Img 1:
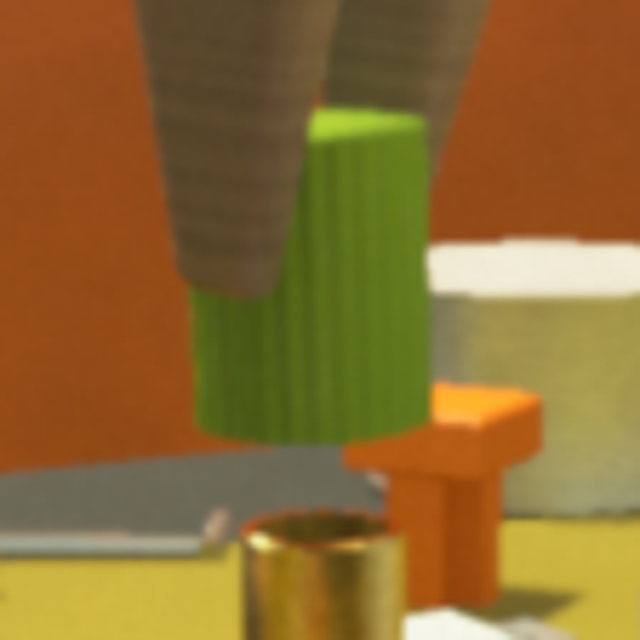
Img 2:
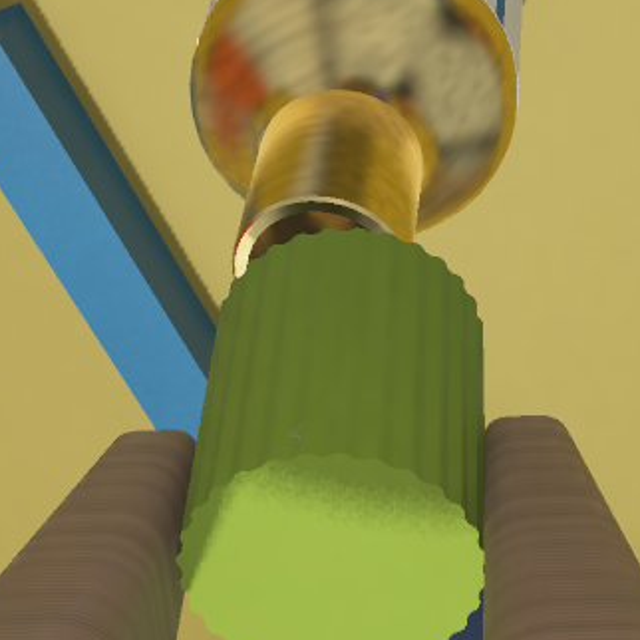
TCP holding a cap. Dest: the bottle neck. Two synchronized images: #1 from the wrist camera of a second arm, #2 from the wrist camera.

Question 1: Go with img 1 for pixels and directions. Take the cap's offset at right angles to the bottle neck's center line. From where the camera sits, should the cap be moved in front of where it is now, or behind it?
behind
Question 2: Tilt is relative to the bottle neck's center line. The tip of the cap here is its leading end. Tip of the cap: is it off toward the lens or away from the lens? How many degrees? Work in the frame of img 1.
Away from the lens, 2°
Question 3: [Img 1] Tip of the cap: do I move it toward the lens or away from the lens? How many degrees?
Toward the lens, 2°
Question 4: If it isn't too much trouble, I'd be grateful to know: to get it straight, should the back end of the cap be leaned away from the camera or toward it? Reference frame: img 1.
Away
